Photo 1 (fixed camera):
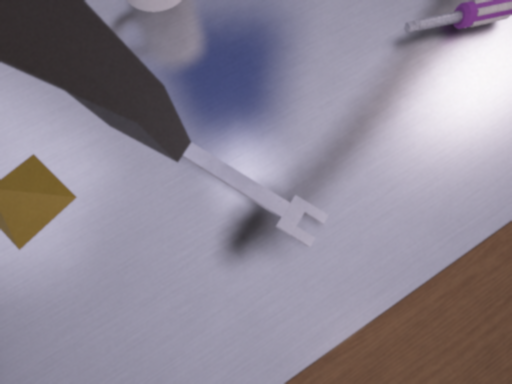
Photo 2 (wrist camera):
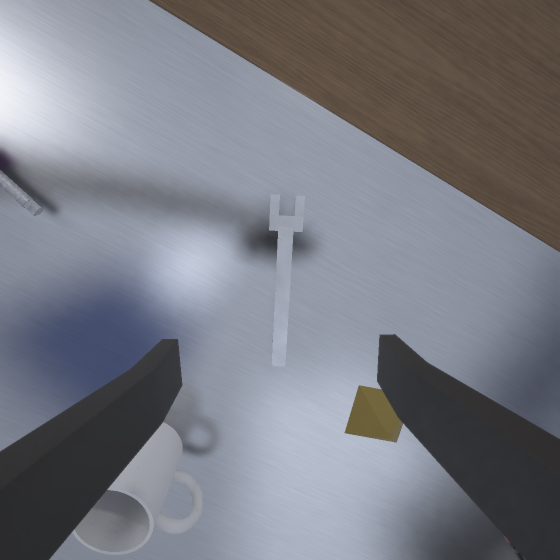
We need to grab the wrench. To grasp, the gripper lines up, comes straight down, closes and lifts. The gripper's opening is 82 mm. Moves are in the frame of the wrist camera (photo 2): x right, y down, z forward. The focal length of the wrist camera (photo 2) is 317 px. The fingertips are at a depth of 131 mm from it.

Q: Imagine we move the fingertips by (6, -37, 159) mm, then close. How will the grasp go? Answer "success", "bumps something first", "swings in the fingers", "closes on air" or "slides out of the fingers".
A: success

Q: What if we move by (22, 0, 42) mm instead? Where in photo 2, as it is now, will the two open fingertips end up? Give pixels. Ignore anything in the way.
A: (244, 343) and (393, 340)

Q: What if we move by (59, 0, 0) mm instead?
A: (322, 362) and (519, 358)

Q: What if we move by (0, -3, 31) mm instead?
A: (199, 340) and (359, 337)

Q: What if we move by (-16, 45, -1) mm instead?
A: (141, 471) and (340, 467)
